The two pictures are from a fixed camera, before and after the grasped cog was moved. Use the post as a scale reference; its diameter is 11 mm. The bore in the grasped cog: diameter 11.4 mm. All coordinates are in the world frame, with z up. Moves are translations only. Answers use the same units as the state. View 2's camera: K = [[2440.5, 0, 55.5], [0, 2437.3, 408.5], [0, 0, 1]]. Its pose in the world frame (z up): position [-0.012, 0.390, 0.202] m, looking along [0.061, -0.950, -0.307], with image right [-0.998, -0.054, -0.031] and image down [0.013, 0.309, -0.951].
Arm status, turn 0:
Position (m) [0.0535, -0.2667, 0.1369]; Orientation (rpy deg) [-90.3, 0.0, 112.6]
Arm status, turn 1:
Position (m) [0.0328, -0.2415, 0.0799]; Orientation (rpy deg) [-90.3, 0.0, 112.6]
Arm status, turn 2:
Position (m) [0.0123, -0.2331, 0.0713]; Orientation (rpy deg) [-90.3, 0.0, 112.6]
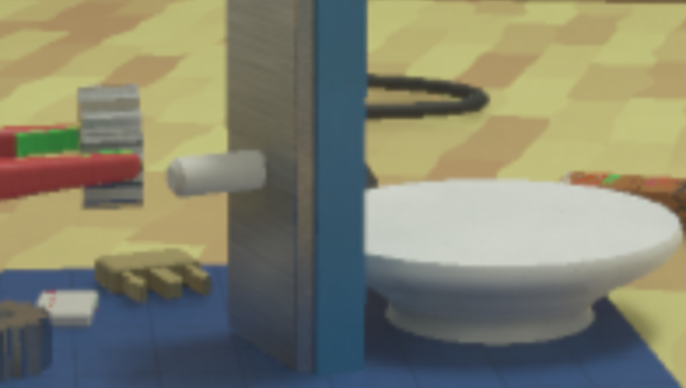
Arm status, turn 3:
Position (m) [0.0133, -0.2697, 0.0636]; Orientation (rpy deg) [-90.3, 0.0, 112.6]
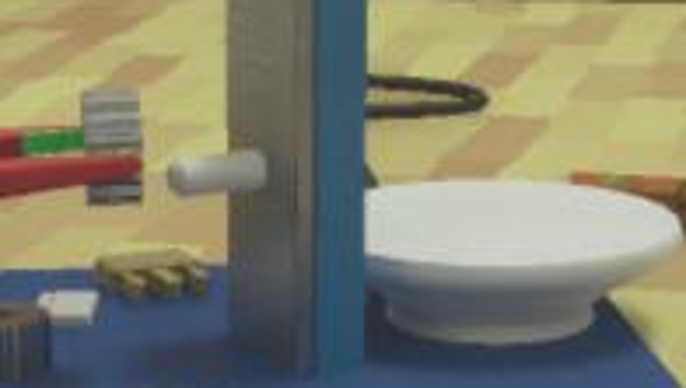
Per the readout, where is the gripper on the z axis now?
0.0636
